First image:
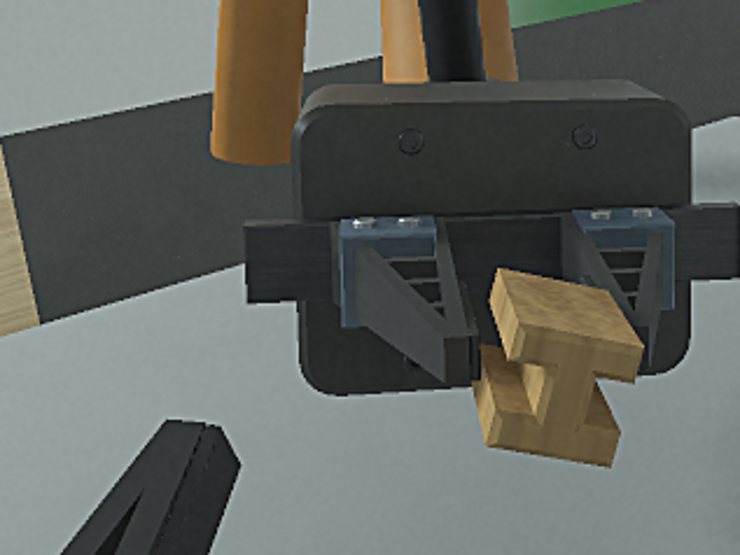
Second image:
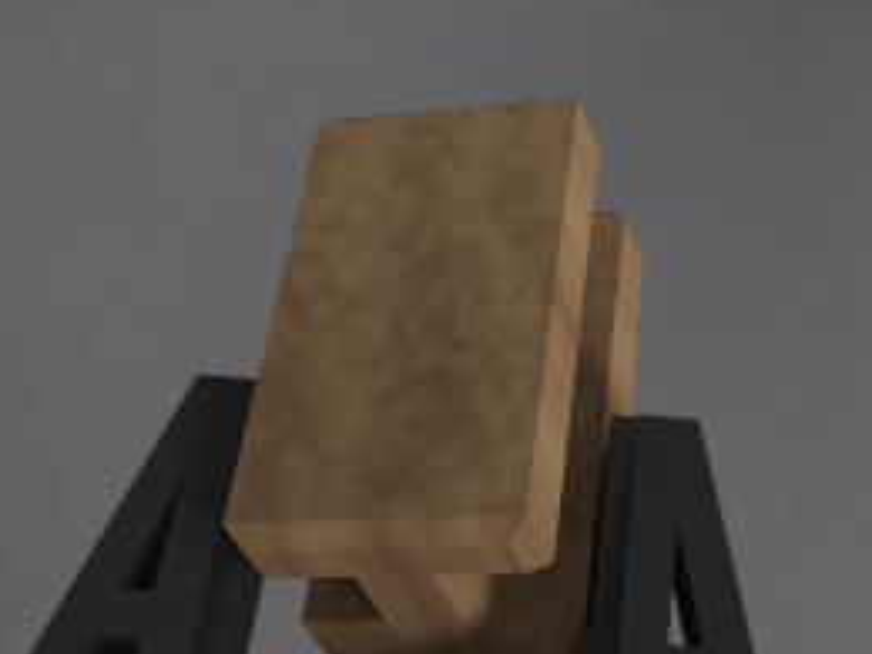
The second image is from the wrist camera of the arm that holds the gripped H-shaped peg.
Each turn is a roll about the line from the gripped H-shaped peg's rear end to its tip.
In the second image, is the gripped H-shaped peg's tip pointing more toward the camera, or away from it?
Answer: Away
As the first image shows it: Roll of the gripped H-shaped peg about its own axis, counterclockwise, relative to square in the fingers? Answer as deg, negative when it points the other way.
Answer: -15
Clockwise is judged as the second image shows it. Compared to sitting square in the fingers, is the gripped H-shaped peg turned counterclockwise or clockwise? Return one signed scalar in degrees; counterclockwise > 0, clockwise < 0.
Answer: 15
